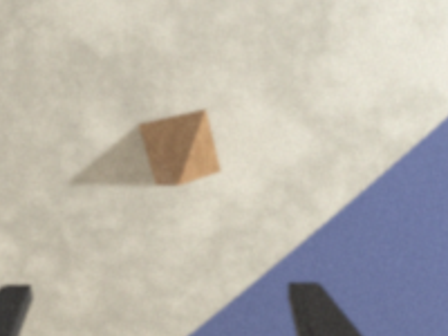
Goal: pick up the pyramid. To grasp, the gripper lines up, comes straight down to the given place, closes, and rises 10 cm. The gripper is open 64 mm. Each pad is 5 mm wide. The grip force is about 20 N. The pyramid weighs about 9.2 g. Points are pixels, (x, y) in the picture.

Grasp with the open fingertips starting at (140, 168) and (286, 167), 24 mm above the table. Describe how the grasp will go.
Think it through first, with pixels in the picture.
Way in: clear.
The fingers overlap it by 18 mm from their tips.
Width at the pads: 15 mm
Once gripped, the pads press on it about 20° from head-on.
Weight: about 9.2 g
Center of mass: (179, 156), 1 mm horizontally from the middle of where it's gripped
The pads can hold that.
Answer: It's held firmly, and lifts cleanly.
